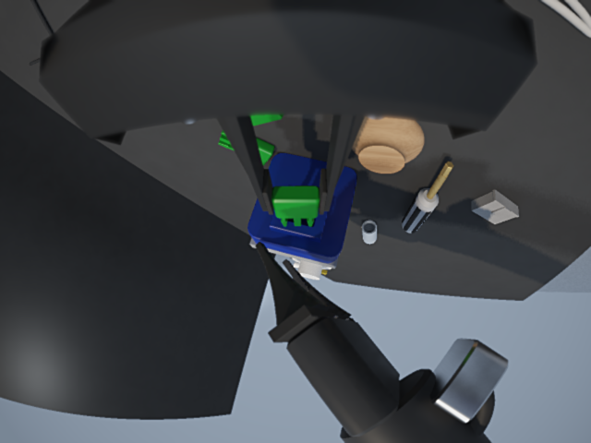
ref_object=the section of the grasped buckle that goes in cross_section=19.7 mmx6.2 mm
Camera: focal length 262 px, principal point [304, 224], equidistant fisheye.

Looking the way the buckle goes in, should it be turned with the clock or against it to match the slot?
With it
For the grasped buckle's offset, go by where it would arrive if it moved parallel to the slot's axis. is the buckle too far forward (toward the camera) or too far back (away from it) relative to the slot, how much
too far forward, 2.4 mm
